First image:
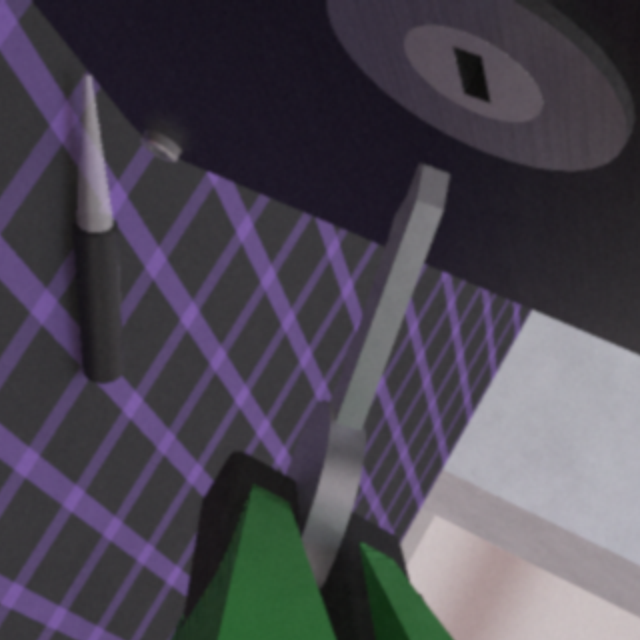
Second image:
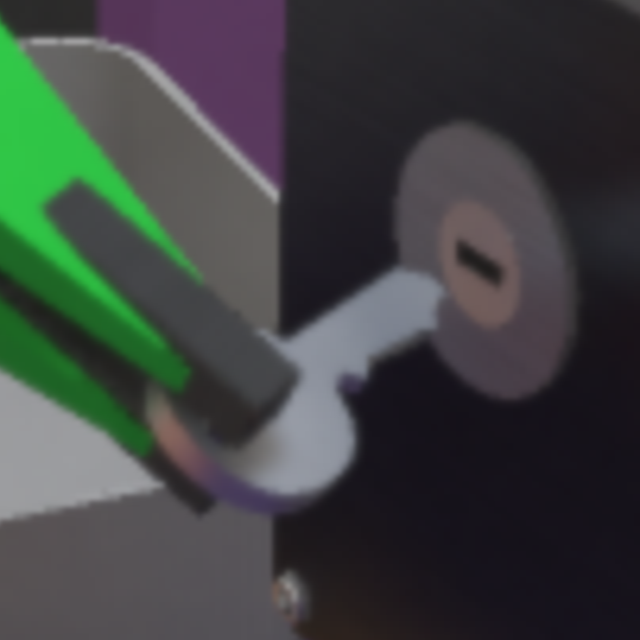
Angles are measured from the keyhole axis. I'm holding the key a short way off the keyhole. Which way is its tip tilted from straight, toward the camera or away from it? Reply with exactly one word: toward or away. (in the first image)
toward

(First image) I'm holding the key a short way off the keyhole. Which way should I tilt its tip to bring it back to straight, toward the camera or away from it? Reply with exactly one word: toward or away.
away

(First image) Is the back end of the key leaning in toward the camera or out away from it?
away

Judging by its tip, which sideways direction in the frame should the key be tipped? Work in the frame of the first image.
Right

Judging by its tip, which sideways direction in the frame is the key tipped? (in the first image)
Left

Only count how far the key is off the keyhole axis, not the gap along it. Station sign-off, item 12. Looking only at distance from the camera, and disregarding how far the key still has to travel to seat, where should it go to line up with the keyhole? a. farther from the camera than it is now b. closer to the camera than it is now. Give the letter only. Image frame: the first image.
b

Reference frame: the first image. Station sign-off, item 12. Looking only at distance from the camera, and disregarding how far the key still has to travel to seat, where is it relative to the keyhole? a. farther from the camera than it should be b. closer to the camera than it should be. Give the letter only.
a

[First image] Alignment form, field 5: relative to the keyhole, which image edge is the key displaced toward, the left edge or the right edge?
Right edge
